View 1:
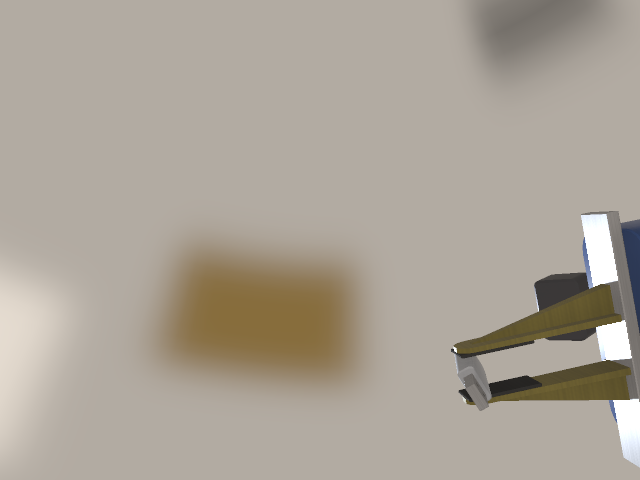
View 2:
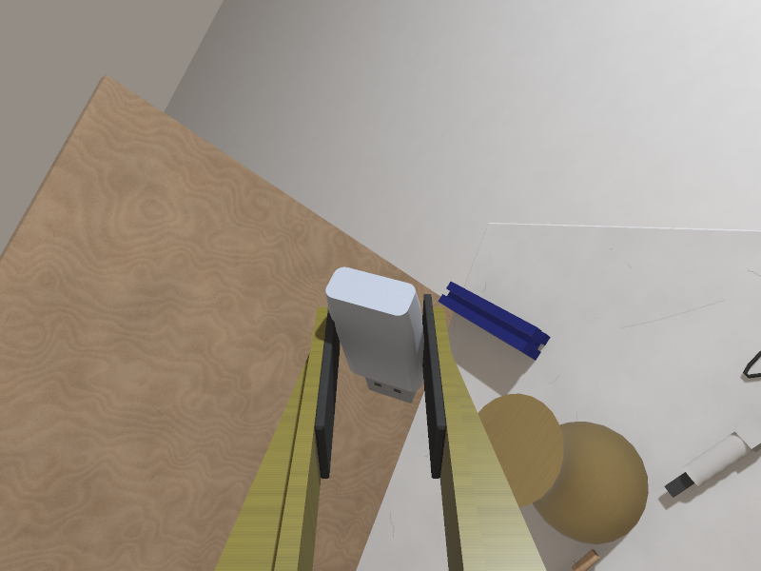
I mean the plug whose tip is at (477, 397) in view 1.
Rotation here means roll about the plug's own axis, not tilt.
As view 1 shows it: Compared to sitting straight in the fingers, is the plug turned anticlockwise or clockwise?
Anticlockwise
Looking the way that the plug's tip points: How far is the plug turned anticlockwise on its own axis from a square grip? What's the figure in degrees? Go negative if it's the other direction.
-22
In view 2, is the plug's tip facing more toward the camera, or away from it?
Away
